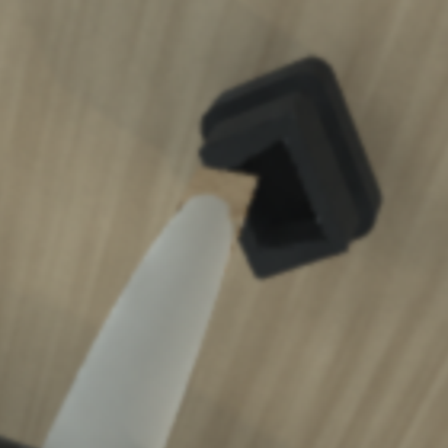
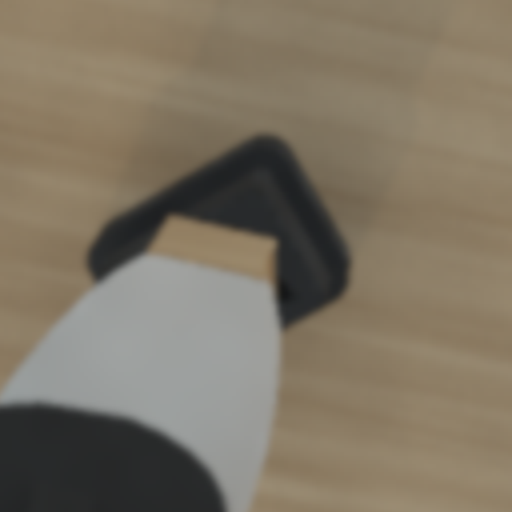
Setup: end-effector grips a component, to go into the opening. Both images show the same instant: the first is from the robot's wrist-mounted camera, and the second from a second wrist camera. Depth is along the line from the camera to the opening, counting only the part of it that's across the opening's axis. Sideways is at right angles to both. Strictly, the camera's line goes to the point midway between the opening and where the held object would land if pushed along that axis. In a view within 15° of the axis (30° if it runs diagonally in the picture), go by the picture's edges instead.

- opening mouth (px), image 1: (273, 201)
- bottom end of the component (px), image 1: (216, 209)
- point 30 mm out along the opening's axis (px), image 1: (211, 320)
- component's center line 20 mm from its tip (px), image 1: (174, 301)
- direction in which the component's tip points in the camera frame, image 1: [0.22, -0.63, 0.75]
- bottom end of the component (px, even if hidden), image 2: (216, 262)
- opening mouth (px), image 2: (209, 294)
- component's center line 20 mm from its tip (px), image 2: (176, 344)
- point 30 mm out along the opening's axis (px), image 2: (172, 408)
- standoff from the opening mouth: 0.81 cm
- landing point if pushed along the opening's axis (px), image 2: (224, 239)
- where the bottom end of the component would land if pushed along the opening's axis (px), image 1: (232, 183)

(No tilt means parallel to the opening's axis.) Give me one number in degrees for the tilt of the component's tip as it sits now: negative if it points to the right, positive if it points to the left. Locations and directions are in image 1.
+3°

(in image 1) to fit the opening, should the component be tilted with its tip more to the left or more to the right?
right

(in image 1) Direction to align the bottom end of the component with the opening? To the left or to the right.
right

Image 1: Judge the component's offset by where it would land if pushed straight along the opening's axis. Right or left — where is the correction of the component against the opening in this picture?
Right

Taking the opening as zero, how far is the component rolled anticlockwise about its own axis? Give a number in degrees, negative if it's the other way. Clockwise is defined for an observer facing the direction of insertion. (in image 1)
-42

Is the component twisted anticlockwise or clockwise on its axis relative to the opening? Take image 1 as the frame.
clockwise

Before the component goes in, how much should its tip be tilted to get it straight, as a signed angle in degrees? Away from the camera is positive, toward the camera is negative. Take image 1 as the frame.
+2°
